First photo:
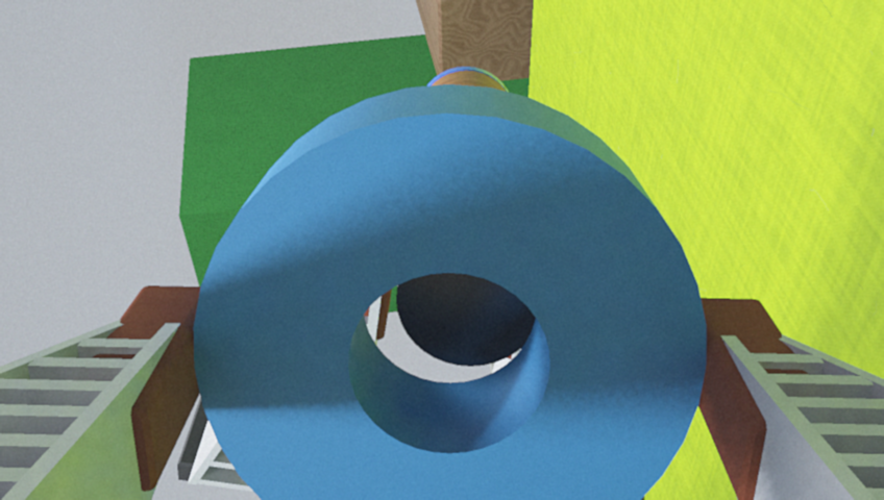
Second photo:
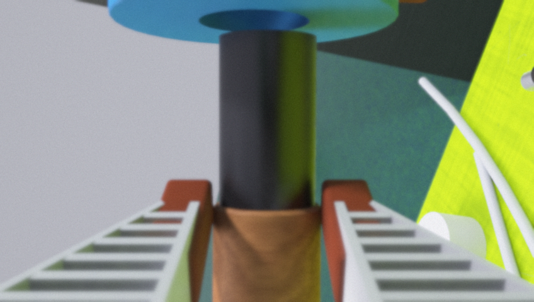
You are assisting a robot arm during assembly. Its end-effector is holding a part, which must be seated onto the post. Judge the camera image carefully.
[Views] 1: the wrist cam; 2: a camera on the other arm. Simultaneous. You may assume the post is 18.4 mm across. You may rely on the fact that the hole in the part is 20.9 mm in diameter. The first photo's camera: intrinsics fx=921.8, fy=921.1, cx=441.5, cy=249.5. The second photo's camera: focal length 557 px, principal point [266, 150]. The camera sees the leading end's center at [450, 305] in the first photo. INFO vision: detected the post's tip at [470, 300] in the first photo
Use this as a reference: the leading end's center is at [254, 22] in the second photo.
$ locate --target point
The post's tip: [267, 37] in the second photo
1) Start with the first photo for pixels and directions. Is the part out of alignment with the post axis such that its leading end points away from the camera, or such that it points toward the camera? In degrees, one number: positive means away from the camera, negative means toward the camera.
+2

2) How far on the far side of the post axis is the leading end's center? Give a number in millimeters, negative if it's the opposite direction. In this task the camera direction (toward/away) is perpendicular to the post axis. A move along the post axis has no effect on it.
-1
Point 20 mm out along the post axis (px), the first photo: [472, 383]
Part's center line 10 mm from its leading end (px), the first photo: [449, 341]
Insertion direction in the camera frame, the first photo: [0.02, -0.37, 0.93]
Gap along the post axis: 3 mm
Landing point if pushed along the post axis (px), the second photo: [254, 37]
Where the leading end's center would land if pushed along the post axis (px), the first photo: [450, 294]

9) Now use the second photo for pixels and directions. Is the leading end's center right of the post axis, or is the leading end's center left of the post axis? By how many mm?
3 mm left

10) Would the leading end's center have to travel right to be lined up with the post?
Yes
